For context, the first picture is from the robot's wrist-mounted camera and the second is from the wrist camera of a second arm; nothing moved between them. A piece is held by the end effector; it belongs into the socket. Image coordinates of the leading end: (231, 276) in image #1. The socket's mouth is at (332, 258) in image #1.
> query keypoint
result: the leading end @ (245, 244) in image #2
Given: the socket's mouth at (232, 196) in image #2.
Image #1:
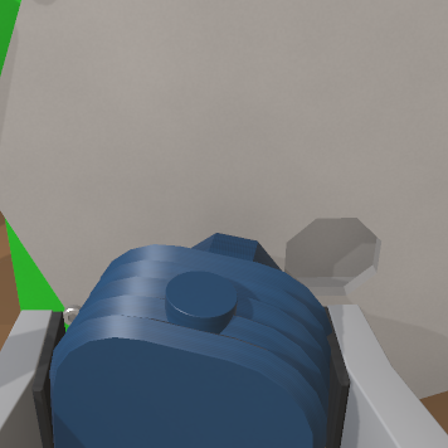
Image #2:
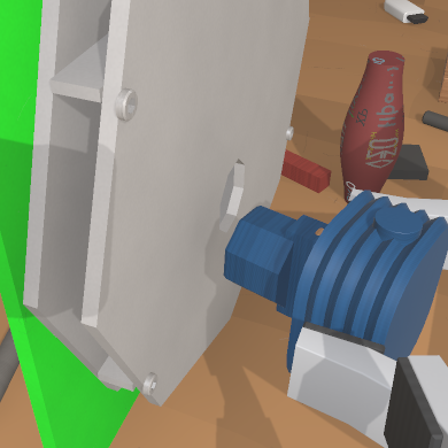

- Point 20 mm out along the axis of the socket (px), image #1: (349, 306)
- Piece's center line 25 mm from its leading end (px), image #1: (210, 344)
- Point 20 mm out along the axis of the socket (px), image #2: (286, 209)
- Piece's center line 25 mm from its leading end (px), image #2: (317, 276)
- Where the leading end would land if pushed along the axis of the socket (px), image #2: (202, 233)
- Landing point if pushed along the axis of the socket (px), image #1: (228, 243)

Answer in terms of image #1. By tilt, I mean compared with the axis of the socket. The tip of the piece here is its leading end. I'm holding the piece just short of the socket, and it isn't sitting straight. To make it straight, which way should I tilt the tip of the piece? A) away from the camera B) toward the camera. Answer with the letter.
B

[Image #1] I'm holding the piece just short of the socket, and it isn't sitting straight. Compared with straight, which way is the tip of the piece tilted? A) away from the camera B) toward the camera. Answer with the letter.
A

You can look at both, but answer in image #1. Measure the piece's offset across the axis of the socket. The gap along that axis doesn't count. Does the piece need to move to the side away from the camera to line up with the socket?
Yes

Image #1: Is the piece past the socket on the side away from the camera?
No

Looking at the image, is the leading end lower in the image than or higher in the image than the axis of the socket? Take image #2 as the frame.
Lower
